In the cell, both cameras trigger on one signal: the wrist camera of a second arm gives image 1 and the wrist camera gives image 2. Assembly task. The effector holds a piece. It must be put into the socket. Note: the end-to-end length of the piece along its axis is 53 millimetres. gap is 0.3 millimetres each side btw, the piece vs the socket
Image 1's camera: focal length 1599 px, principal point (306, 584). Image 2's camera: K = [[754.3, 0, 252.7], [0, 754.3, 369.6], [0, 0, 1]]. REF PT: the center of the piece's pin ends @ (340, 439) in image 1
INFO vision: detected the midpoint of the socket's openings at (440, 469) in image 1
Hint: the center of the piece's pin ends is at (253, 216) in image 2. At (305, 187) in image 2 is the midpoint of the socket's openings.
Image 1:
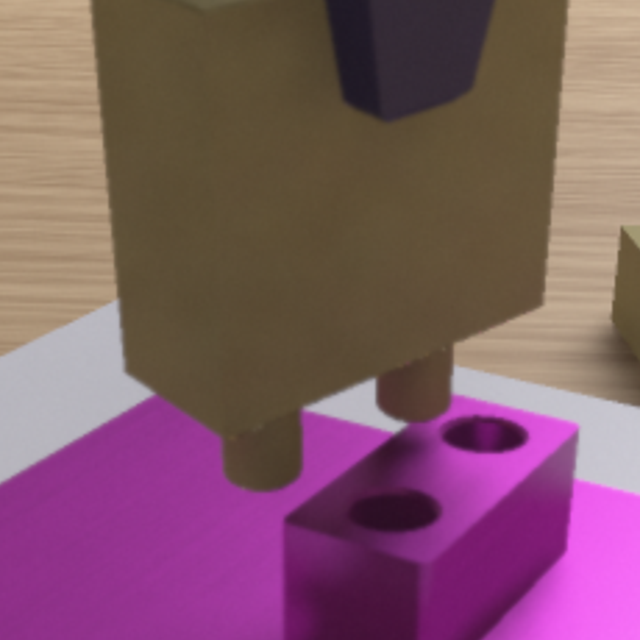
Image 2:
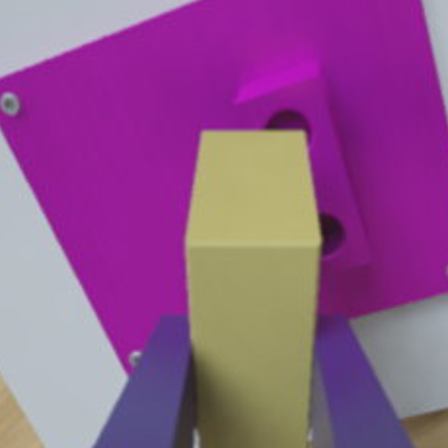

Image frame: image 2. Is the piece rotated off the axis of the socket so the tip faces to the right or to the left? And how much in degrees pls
Left, 5°
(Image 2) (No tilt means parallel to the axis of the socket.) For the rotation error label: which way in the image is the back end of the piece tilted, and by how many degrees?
Right, 5°
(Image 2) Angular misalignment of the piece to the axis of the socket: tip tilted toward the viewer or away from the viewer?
Toward
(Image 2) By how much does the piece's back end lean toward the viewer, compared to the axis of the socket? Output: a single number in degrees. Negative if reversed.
-5
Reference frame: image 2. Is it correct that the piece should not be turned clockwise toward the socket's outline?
Yes
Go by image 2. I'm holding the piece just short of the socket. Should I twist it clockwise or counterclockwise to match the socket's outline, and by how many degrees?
Counterclockwise, 20 degrees.
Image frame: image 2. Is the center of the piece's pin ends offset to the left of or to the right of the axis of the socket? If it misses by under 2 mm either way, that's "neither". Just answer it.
Left
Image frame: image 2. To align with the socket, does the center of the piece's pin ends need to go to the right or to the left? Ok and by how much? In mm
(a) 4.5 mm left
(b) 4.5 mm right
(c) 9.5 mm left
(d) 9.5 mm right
d
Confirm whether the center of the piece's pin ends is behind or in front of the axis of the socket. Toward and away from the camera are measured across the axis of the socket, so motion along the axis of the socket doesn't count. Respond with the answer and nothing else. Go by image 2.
Behind
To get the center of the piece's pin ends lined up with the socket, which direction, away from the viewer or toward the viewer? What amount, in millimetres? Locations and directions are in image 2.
Toward, 6.8 mm
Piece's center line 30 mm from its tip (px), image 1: (340, 183)
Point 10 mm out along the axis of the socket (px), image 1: (444, 385)
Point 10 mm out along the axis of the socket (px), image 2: (304, 205)
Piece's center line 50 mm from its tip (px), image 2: (253, 363)
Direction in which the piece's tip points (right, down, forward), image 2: [0.00, -0.60, 0.80]
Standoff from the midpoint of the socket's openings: 1.6 mm
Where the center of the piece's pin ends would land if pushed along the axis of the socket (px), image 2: (253, 213)
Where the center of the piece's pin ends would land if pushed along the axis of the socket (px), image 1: (340, 451)
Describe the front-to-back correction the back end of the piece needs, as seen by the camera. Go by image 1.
Leaning away from the camera
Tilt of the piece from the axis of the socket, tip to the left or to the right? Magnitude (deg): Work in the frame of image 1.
Right, 1°
